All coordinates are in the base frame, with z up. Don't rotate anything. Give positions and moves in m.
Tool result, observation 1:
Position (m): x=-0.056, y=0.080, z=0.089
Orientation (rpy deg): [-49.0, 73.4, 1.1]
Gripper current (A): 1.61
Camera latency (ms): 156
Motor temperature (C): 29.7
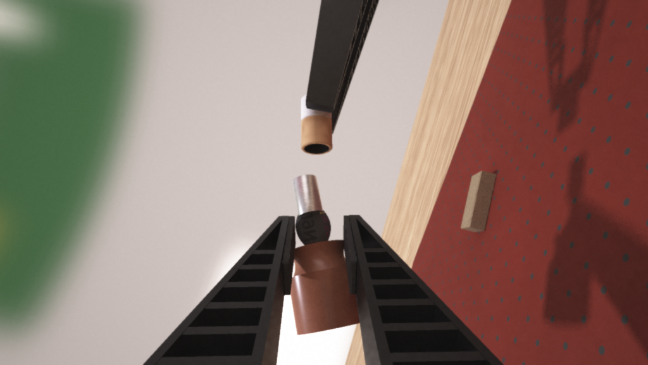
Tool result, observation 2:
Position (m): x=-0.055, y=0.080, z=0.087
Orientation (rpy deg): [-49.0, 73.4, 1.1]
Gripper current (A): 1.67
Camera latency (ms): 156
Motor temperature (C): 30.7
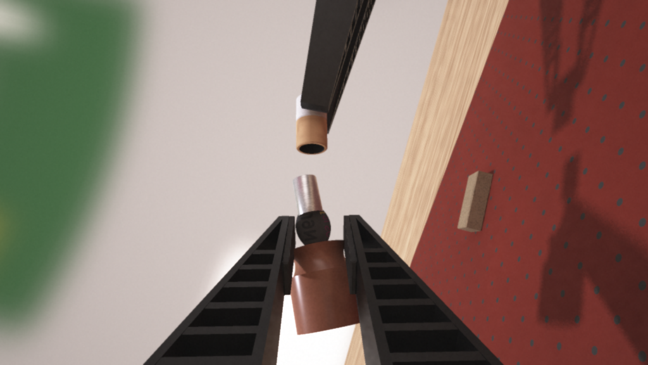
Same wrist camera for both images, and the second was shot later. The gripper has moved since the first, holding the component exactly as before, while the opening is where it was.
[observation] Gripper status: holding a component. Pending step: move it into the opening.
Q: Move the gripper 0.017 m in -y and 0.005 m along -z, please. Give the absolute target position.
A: x=-0.055, y=0.063, z=0.082
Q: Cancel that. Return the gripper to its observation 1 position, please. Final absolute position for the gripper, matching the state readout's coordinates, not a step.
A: x=-0.056, y=0.080, z=0.089
